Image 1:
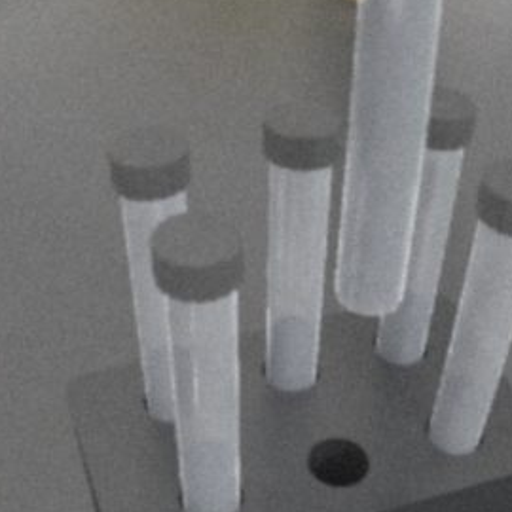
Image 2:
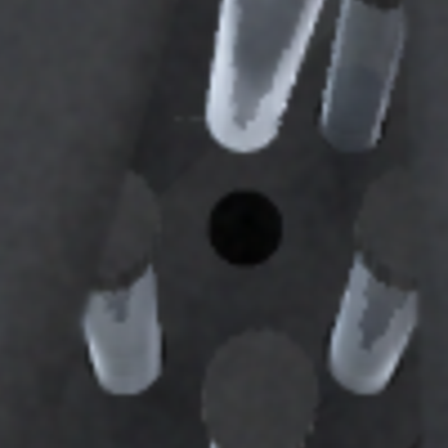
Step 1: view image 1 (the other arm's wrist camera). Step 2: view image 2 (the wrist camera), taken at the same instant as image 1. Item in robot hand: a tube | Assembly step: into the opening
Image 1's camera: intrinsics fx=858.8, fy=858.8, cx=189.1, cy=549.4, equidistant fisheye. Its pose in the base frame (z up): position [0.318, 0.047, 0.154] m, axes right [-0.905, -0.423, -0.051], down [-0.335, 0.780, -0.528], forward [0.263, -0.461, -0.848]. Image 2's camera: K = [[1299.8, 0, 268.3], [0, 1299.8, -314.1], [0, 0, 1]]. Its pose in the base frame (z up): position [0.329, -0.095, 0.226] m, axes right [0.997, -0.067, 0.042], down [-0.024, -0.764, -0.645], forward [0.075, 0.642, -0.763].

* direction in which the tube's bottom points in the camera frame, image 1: [0.02, 0.64, 0.77]
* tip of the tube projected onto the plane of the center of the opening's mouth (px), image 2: [236, 219]
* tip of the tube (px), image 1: [367, 298]
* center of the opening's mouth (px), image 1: [338, 462]
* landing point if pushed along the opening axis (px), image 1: [343, 469]
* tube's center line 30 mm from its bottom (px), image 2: [263, 32]
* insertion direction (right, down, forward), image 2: [-0.04, 0.65, 0.76]
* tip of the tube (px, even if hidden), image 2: [243, 114]
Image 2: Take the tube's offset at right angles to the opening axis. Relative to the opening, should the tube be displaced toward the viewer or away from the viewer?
Toward the viewer
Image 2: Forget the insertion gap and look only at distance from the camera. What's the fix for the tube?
Move it toward the camera.
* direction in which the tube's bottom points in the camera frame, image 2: [-0.08, 0.54, 0.84]
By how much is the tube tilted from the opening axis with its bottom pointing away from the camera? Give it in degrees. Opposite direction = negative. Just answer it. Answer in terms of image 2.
7.1
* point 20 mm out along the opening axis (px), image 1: [350, 377]
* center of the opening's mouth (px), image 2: [245, 227]
